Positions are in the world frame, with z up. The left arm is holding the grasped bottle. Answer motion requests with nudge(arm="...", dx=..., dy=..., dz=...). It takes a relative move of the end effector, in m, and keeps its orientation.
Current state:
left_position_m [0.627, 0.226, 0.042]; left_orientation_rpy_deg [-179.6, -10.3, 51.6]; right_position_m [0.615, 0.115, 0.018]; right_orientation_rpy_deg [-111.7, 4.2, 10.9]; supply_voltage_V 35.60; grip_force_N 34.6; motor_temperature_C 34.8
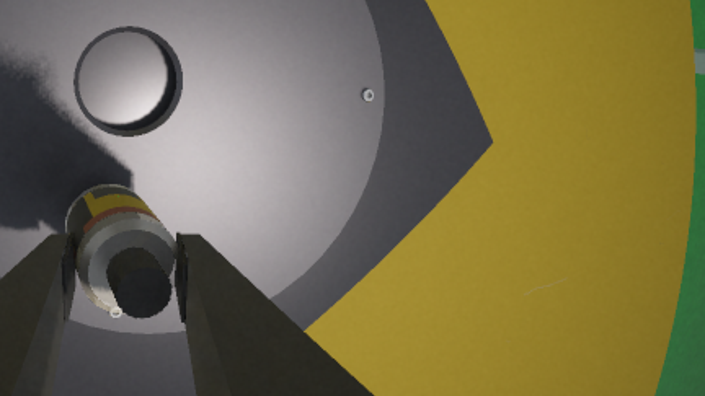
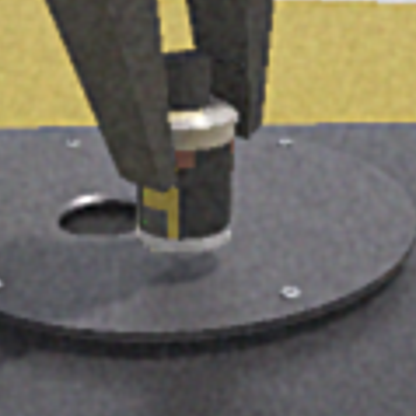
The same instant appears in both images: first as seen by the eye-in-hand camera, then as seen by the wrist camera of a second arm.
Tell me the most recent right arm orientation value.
[-111.7, 4.2, 10.9]

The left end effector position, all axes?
[0.627, 0.226, 0.042]
